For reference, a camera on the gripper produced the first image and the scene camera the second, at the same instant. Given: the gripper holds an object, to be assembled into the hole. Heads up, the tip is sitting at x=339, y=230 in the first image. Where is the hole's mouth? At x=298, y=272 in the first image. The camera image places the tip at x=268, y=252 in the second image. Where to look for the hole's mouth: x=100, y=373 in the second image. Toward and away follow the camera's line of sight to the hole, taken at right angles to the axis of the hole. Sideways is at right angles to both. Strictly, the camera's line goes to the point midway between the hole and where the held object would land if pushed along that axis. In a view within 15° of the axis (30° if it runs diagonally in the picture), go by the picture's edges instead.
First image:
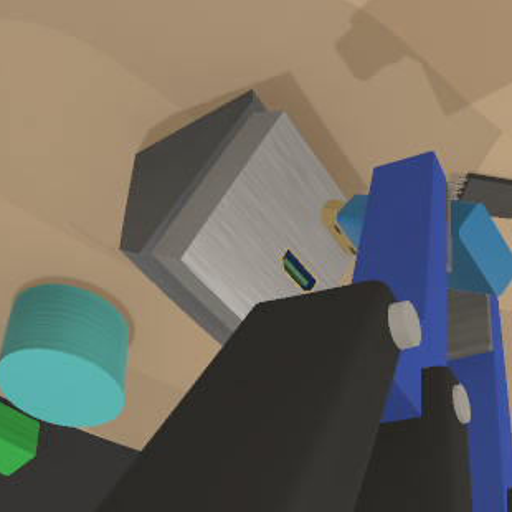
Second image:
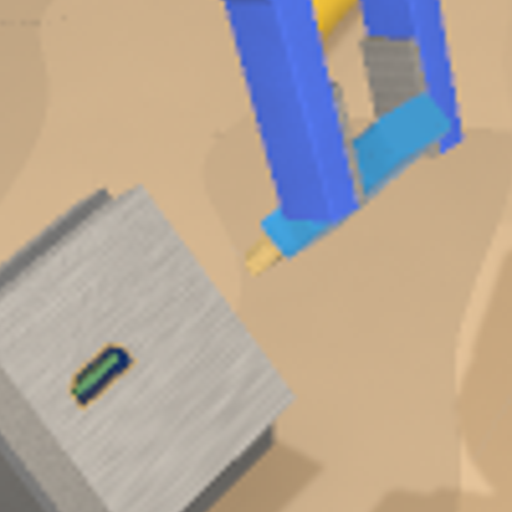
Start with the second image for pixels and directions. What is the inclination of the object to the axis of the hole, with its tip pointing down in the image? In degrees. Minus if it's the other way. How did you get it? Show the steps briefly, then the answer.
Tip at x=268, y=252
30 mm back along its center line: x=373, y=160
If it were straight, that would be at x=378, y=197
The difference has a component of 35.8 px up in the image
At about 6.08 px/mm, that's 35.8 / 6.08 = 5.9 mm
Its back end leans asin(5.9 / 30) = 11° that way, so its tip points down in the image
Final answer: 11
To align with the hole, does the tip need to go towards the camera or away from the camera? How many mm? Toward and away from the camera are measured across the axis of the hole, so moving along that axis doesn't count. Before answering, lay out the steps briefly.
The second image: tip at x=268, y=252, hole at x=100, y=373
The first image: tip at x=339, y=230, hole at x=298, y=272
Let g be the gap along the axis, d the offset away from the second image's camera, and s the offset downward in the second image
s ≈ -5.8 mm
In the second image it looks 34.4 mm out along the axis: 0.62 g + 0.79 d + 0.01 s = 34.4
In the first image it looks 7.4 mm out along the axis: 0.73 g - 0.5 d + 0.46 s = 7.4
Solving: g = 28.4 mm, d = 21.3 mm
Final answer: towards, 21.3 mm
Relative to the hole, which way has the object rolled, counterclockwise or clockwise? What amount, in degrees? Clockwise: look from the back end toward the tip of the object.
clockwise, 7°
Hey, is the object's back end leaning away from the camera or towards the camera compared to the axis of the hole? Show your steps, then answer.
Tip at x=268, y=252
30 mm back along its center line: x=373, y=160
If it were straight, that would be at x=378, y=197
The difference has a component of 14.7 px away from the camera
At about 4.32 px/mm, that's 14.7 / 4.32 = 3.4 mm
Its back end leans asin(3.4 / 30) = 7° that way, so its tip points towards the camera
Final answer: away
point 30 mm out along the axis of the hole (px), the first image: x=393, y=285
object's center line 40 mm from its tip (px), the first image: x=484, y=250
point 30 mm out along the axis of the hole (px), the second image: x=202, y=323
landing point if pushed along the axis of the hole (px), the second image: x=172, y=300
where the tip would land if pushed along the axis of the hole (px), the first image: x=248, y=222
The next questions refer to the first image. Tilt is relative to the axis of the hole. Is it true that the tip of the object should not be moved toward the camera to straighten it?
No
